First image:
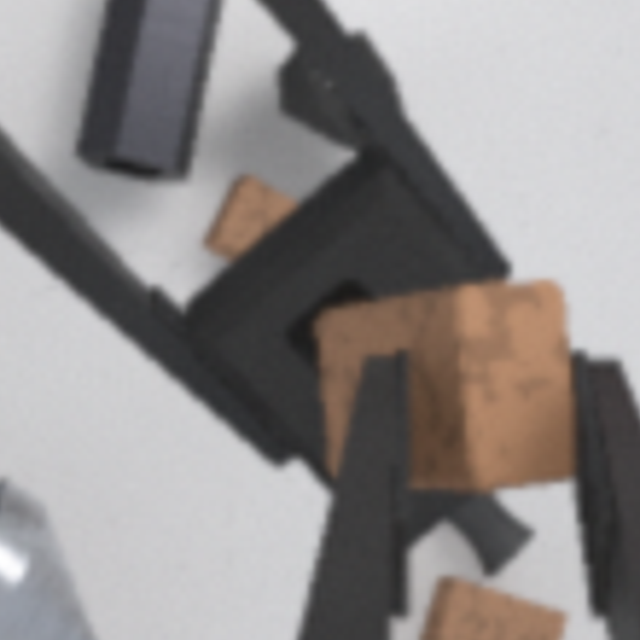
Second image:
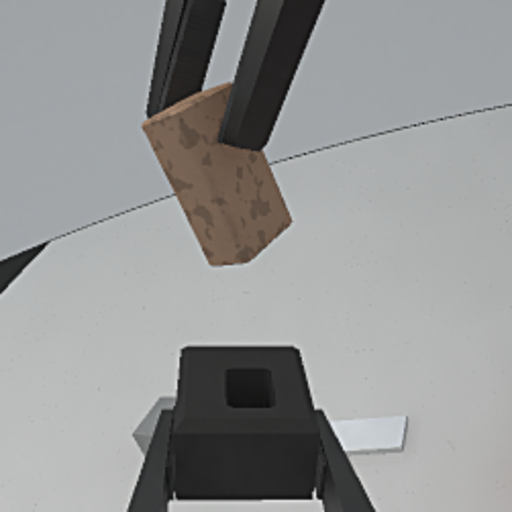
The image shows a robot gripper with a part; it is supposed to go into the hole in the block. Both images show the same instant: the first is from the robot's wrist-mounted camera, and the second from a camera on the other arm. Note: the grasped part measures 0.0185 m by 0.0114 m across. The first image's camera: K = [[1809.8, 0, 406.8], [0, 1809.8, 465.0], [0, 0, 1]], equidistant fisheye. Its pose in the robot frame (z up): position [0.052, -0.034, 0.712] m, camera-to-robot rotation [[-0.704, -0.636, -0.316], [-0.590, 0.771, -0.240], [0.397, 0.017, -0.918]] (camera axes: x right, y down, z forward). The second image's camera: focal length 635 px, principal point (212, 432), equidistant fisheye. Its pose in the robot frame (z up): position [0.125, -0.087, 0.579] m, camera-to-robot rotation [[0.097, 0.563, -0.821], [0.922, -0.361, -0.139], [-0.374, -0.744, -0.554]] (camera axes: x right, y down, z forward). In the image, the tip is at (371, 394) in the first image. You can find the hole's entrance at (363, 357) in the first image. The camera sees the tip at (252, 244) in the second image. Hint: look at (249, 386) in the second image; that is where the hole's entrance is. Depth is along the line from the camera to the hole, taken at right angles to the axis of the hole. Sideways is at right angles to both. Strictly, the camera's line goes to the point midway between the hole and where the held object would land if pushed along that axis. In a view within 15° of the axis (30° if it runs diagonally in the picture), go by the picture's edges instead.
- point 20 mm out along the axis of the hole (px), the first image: (384, 400)
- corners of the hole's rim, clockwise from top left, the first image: (279, 333), (350, 272), (446, 380), (375, 440)
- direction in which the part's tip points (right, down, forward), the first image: [-0.43, -0.01, 0.90]
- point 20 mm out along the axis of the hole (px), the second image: (252, 311)
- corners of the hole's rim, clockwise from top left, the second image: (224, 368), (270, 368), (277, 407), (226, 407)
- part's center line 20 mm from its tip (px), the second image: (213, 157)
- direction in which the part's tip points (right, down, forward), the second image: [0.40, 0.74, 0.53]
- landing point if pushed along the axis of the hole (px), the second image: (247, 402)
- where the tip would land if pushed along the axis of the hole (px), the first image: (332, 312)
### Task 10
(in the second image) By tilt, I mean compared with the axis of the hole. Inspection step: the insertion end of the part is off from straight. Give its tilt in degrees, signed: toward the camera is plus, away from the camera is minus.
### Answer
-3°
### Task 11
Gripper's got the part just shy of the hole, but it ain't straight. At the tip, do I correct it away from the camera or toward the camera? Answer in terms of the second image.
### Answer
Toward
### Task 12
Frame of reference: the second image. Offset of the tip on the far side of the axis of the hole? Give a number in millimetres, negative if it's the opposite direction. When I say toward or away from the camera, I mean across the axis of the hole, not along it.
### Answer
-7.2
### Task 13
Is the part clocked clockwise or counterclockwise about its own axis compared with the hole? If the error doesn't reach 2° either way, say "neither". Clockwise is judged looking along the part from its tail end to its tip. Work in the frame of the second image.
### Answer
clockwise
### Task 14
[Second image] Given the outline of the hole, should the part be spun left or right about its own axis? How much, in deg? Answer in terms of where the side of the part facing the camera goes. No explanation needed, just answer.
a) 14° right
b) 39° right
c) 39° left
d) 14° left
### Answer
b
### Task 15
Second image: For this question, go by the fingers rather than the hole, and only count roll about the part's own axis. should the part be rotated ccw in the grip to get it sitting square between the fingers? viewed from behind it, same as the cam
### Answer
no
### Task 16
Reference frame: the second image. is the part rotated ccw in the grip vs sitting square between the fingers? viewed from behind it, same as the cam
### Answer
yes
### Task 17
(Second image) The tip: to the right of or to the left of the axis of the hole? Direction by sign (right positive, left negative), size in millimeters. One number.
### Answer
-0.4
